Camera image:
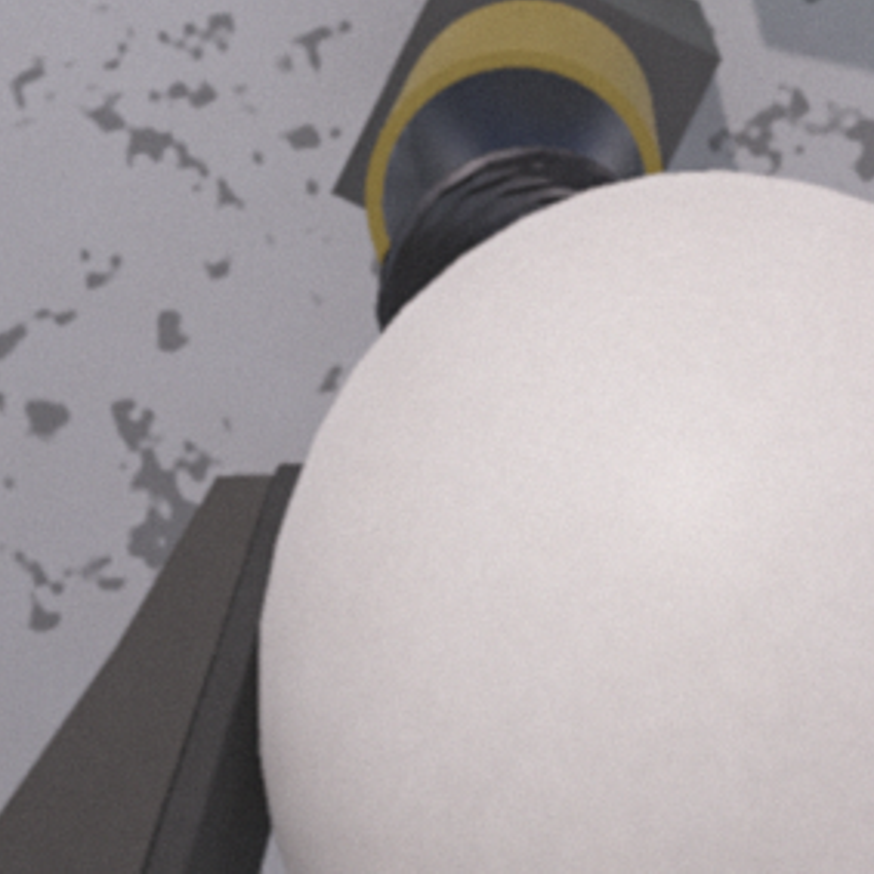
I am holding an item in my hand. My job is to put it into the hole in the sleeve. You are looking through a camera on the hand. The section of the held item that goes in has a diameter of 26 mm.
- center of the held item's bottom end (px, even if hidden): [521, 283]
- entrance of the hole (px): [515, 198]
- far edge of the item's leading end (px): [504, 416]
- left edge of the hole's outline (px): [383, 181]
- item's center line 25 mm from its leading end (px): [586, 399]
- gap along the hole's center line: 21.5 mm
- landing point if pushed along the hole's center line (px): [530, 210]
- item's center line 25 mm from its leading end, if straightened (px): [507, 403]

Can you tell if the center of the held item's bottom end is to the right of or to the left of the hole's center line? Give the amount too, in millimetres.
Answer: 1.7 mm right

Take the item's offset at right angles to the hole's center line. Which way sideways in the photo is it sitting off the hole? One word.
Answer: right

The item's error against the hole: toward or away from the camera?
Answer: Away
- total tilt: 13 degrees
